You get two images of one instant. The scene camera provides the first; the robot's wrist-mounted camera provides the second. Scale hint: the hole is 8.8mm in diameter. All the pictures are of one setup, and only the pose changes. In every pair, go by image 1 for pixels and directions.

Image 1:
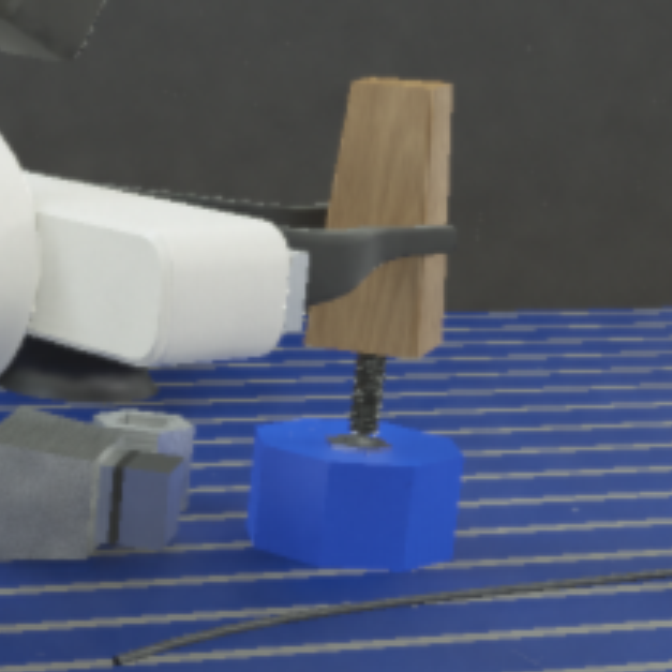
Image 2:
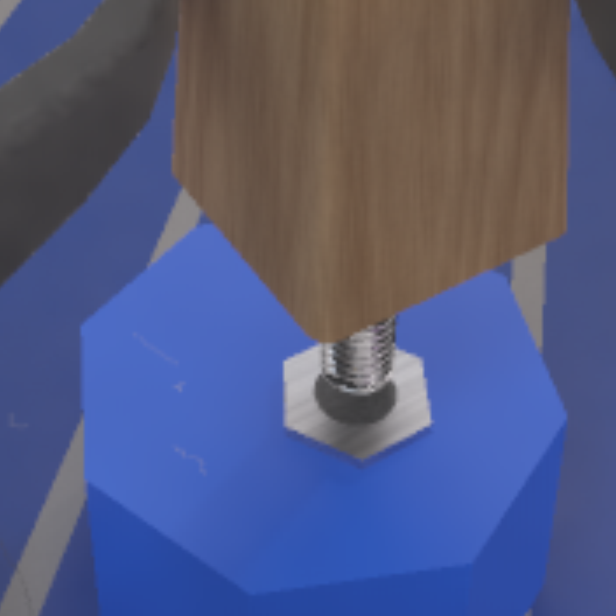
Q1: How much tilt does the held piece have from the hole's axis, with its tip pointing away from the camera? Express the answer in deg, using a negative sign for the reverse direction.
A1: 0

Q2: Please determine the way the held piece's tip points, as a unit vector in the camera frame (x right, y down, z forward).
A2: [-0.04, 0.96, 0.27]

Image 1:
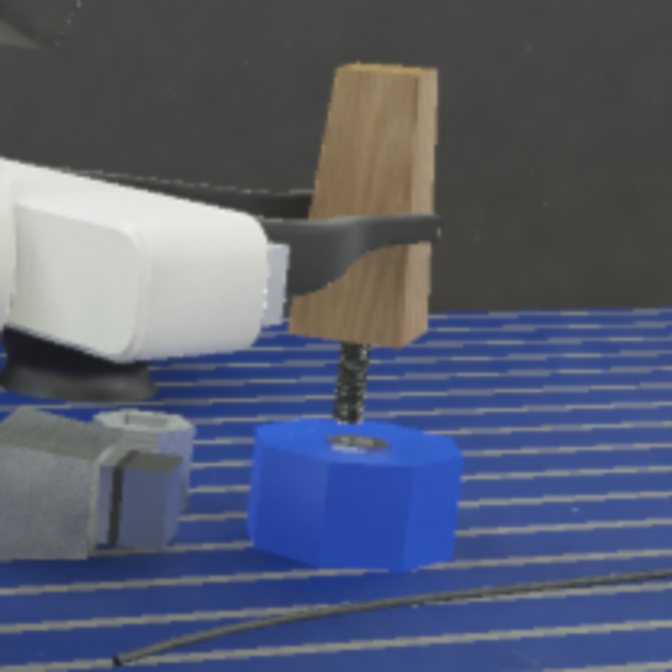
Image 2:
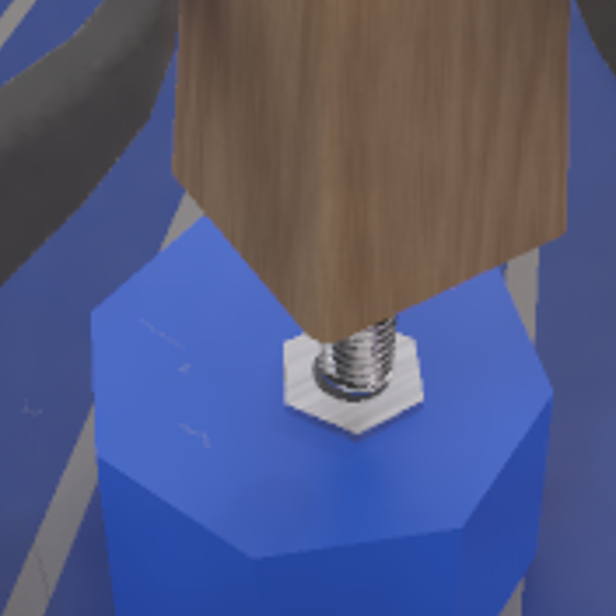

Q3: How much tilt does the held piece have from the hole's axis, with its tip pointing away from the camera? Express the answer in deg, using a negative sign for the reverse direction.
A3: 1

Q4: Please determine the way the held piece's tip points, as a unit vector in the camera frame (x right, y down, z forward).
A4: [-0.04, 0.96, 0.29]

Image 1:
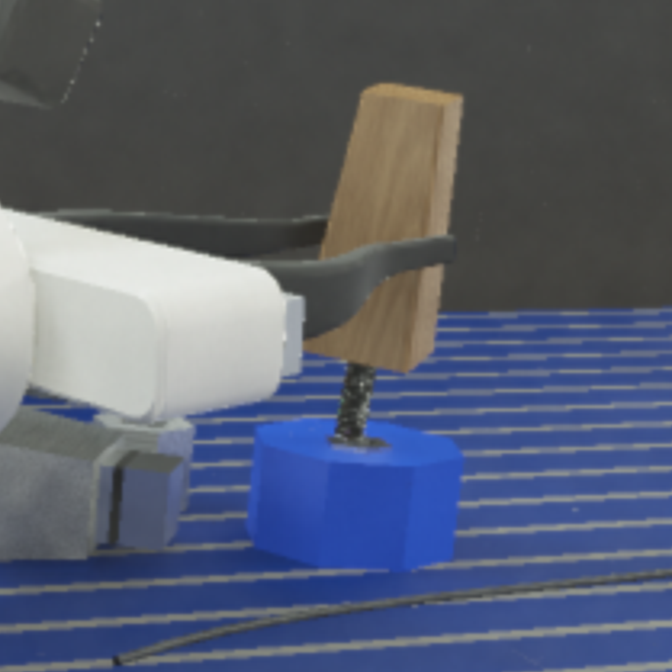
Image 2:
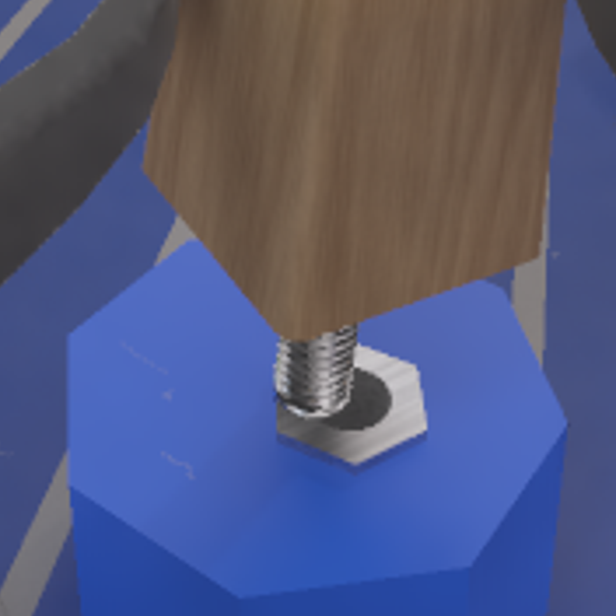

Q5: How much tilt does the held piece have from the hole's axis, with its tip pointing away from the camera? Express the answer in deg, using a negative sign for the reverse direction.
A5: 4

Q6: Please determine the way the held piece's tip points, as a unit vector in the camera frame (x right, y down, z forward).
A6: [-0.09, 0.93, 0.35]

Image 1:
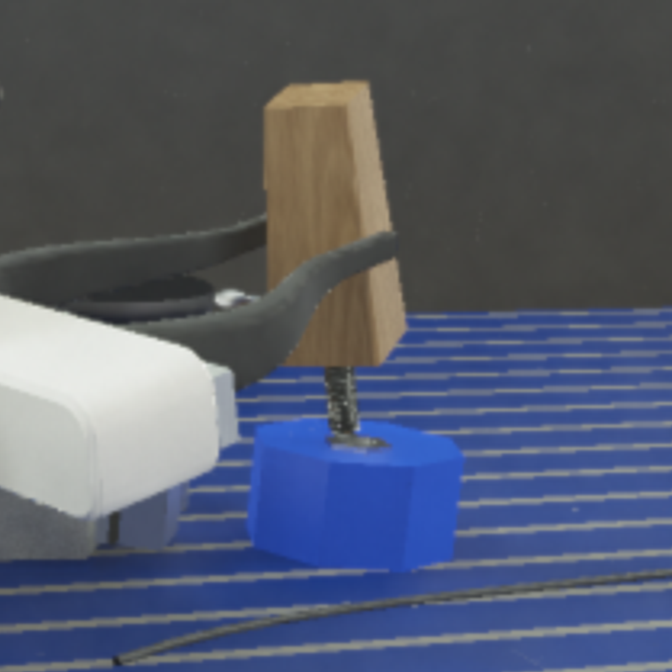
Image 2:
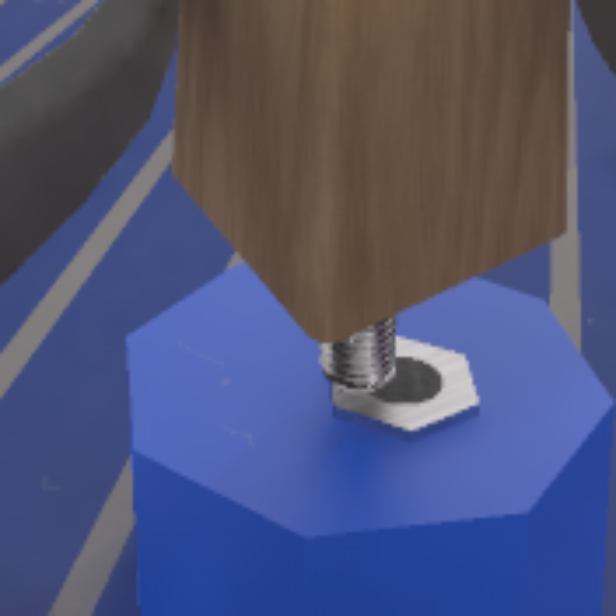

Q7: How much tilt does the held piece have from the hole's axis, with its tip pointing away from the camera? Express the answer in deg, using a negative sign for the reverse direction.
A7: 10

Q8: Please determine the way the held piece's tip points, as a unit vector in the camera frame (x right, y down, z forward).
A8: [0.17, 0.90, 0.39]

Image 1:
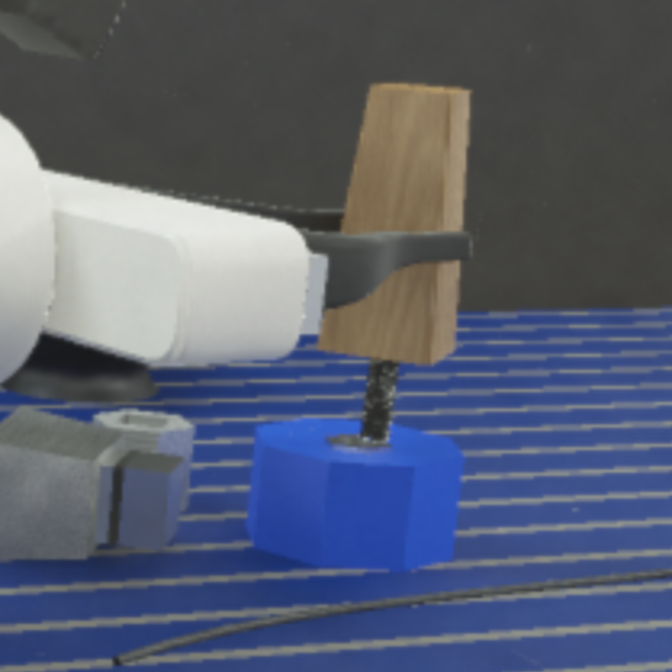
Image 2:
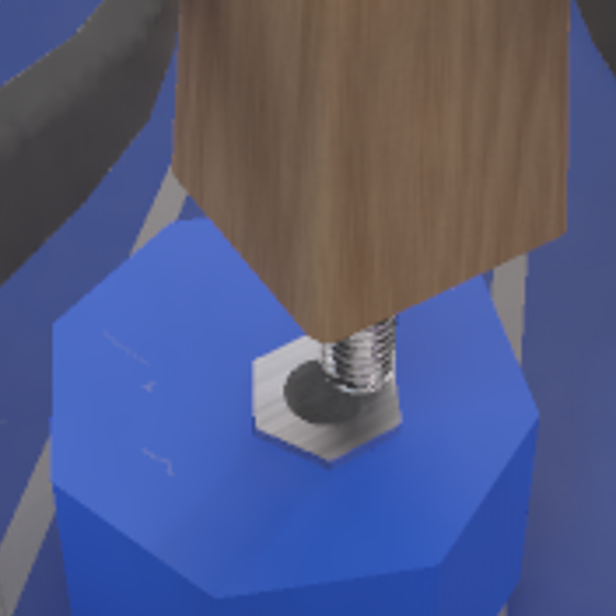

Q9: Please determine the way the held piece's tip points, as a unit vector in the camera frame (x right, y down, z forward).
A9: [-0.06, 0.96, 0.27]
